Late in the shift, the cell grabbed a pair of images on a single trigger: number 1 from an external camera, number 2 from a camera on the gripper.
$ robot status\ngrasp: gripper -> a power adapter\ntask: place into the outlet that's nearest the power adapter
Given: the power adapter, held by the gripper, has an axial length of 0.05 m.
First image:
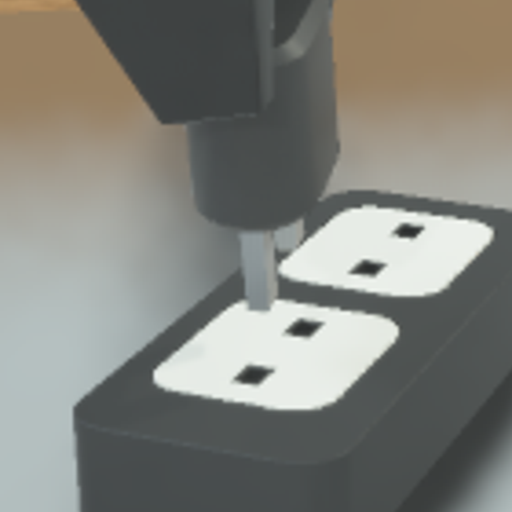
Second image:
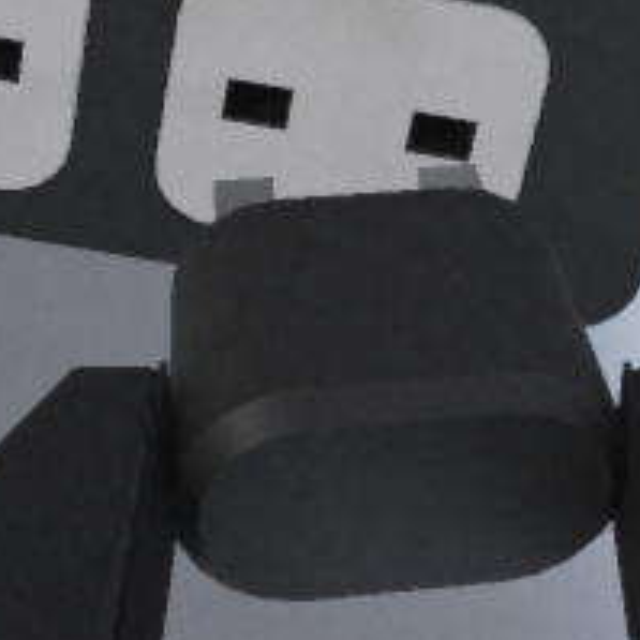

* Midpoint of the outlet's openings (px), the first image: [279, 350]
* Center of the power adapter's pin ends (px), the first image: [277, 273]
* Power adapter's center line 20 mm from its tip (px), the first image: [268, 172]
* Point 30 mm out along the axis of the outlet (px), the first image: [275, 195]
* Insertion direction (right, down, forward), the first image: [-0.03, 0.91, 0.42]
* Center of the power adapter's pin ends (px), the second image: [345, 185]
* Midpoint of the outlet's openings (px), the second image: [349, 120]
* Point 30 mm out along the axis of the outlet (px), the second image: [341, 258]
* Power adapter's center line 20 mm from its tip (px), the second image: [366, 292]
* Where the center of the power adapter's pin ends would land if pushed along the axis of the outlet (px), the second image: [349, 121]
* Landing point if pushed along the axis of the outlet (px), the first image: [278, 350]
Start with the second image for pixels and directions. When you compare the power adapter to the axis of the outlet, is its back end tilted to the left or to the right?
Right
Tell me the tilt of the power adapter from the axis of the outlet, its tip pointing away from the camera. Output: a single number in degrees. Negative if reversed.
-1.0
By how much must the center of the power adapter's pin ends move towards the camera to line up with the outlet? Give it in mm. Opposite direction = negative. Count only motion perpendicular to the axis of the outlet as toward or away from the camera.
0.1
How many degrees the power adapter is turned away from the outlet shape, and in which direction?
11.2° counterclockwise
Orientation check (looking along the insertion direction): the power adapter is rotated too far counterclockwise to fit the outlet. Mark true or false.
True
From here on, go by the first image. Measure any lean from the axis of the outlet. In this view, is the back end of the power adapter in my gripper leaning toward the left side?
Yes
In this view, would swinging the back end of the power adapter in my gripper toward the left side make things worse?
Yes
